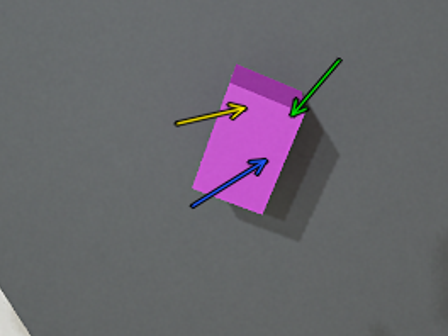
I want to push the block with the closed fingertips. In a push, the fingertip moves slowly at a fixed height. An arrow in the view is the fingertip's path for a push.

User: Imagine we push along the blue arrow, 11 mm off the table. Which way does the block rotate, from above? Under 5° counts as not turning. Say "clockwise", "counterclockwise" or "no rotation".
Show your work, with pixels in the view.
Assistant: The push goes from [192, 206] to [264, 160].
In the view, it goes mostly right.
The center of mass is at [249, 138]. Projected to the push's height, it's at [249, 132].
The push's line passes below the center of mass.
Pushing right, below the center of mass, turns it counterclockwise.
Answer: counterclockwise
